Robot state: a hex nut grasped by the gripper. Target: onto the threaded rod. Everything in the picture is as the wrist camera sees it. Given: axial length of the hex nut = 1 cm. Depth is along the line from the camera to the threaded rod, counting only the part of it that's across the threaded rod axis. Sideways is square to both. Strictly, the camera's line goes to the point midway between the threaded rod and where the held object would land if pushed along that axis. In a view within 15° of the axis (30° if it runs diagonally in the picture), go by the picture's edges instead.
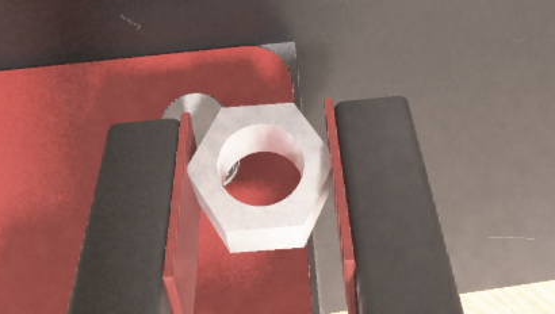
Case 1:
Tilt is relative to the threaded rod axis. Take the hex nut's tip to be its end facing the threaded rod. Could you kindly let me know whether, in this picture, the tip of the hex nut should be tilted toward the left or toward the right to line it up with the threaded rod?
The tip should be tilted toward the right.
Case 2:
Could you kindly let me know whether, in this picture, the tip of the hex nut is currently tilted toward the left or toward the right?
The tip is tilted toward the left.
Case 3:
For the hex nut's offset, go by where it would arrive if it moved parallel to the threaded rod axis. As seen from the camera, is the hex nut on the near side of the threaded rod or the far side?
near
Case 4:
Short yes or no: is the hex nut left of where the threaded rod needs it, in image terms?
No
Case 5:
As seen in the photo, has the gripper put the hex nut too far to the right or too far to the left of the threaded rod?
It has put it too far to the right.
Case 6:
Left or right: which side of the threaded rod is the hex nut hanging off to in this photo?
right
